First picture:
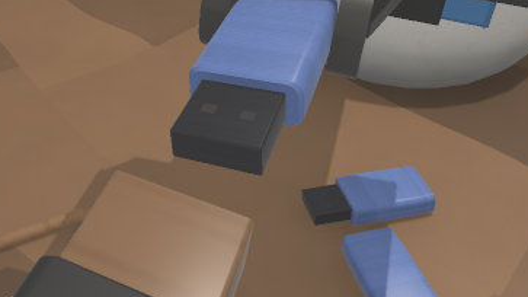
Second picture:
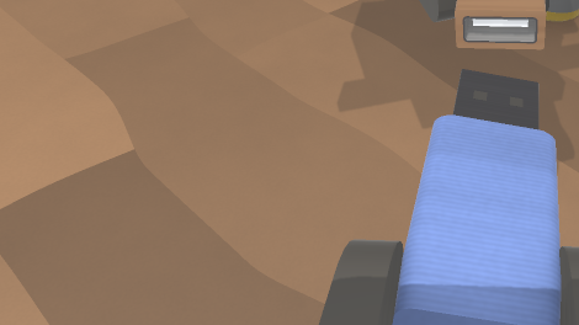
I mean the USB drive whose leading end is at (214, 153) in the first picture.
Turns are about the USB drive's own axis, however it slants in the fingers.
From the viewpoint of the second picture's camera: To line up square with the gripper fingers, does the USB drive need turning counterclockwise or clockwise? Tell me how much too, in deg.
Counterclockwise, 8°

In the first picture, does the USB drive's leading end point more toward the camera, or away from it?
Toward
